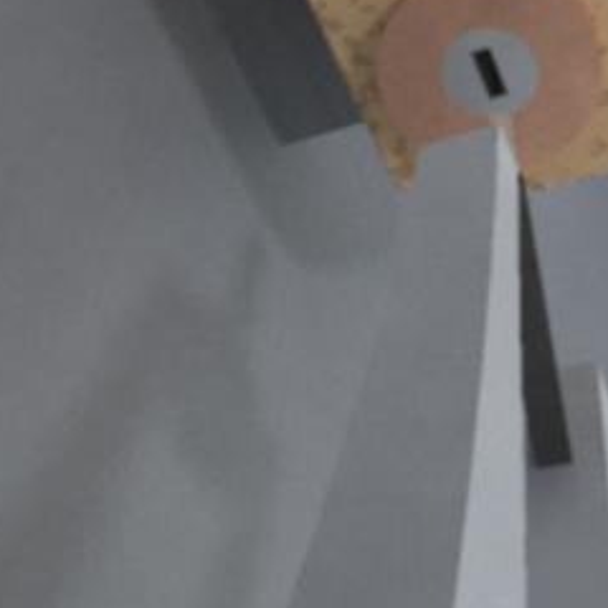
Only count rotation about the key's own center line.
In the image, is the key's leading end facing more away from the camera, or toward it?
away
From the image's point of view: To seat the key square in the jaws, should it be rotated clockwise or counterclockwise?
counterclockwise
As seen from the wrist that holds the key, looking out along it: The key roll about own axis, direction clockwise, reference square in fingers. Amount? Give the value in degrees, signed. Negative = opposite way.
11
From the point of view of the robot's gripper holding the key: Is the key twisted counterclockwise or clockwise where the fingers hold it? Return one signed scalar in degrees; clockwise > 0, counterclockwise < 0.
11
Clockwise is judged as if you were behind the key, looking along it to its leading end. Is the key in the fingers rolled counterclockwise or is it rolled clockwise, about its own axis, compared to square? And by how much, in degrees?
clockwise, 11°
